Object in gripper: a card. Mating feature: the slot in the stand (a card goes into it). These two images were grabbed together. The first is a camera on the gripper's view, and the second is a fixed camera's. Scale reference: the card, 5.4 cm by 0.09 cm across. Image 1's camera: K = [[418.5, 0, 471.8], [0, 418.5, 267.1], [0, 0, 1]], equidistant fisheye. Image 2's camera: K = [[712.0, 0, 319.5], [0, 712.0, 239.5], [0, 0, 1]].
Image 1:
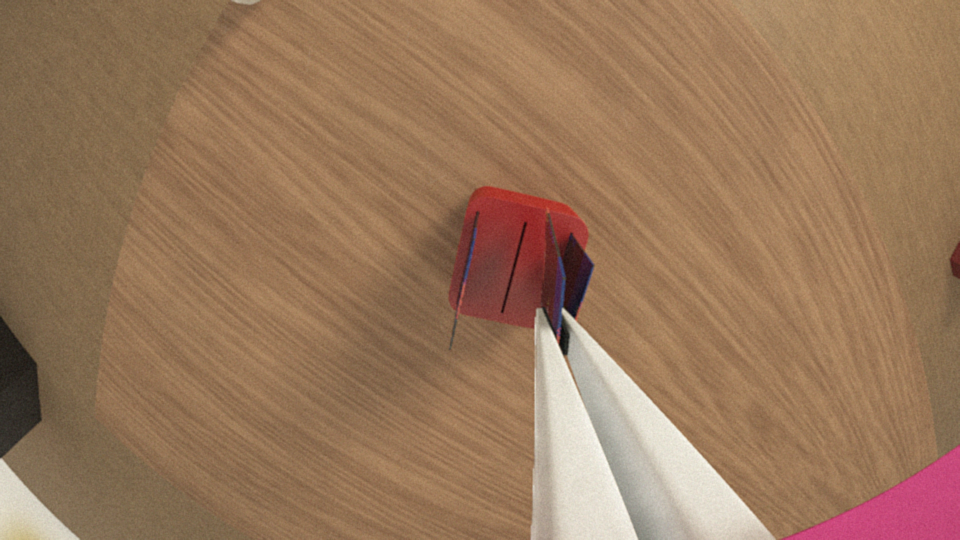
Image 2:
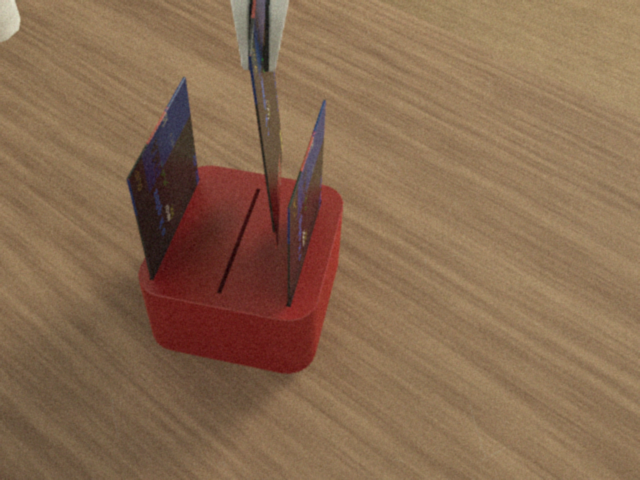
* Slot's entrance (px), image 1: (513, 269)
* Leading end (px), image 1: (544, 258)
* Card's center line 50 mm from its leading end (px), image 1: (550, 303)
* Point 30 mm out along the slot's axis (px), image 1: (516, 290)
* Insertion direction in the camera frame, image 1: [0.04, -0.34, 0.94]
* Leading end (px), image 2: (279, 194)
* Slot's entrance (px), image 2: (240, 237)
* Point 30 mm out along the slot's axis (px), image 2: (235, 182)
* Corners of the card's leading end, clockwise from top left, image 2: (280, 147), (282, 147), (278, 247), (275, 247)
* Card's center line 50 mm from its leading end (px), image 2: (266, 93)
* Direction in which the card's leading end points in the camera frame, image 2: [0.04, 0.61, 0.79]
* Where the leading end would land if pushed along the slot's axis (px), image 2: (279, 217)
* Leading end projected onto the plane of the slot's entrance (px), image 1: (541, 250)
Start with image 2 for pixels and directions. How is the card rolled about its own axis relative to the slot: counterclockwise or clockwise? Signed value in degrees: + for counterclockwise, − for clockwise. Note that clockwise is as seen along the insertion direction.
+12
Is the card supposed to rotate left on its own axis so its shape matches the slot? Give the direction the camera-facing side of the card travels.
Yes
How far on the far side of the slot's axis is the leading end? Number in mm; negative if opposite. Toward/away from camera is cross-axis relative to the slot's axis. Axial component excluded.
+9.5
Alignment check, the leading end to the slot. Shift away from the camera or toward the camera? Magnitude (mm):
Toward, 9.5 mm
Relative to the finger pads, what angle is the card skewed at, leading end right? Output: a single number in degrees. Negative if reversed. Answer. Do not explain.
+6
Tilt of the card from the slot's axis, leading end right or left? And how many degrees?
Right, 4°
